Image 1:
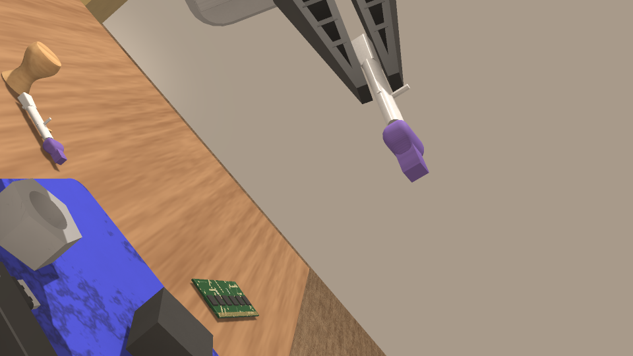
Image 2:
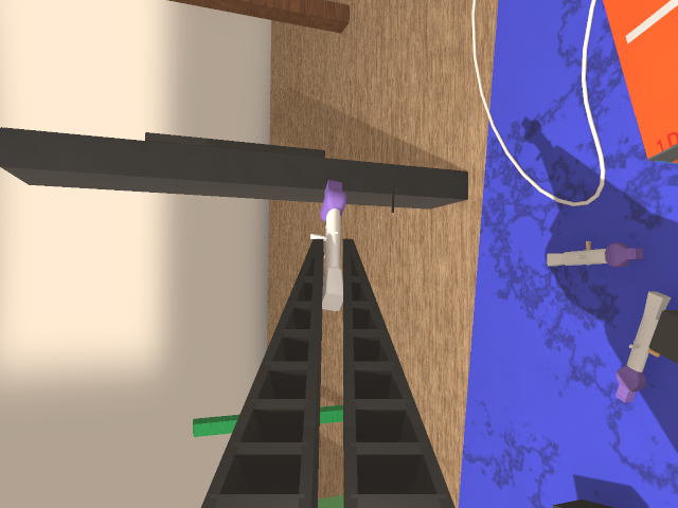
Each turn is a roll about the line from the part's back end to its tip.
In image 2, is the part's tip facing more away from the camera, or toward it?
Away
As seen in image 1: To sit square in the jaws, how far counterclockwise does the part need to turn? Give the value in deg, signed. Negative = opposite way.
-15
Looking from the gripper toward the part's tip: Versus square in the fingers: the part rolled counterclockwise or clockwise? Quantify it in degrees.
Clockwise, 15°
